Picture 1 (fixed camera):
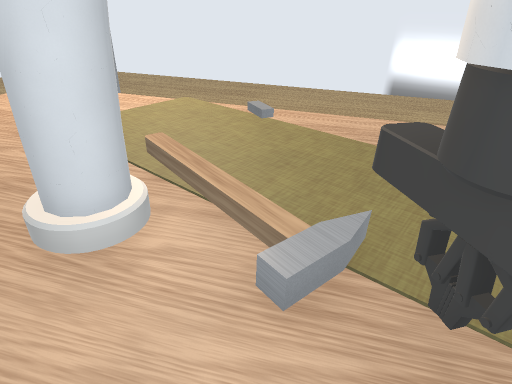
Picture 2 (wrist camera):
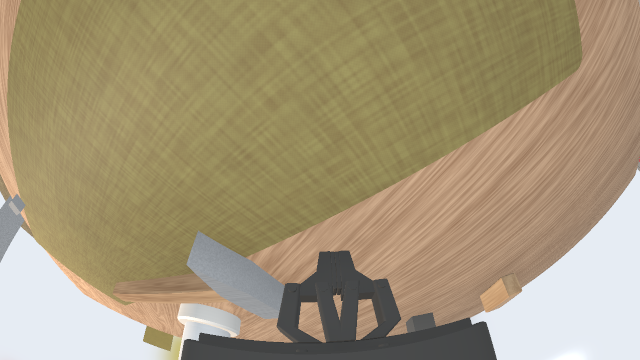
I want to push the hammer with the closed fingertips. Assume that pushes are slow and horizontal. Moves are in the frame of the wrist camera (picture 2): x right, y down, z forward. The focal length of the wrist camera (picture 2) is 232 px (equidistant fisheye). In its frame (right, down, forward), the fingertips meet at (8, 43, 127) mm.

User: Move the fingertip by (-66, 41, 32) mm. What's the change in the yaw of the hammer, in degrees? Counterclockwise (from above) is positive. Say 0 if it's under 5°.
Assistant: 0

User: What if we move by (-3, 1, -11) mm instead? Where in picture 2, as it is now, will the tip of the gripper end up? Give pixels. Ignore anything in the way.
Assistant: (328, 265)

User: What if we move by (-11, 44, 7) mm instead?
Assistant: (315, 312)

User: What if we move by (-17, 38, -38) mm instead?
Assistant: (301, 350)

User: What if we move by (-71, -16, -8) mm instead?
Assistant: (209, 227)

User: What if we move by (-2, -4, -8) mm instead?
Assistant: (332, 252)

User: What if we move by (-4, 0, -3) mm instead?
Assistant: (327, 257)
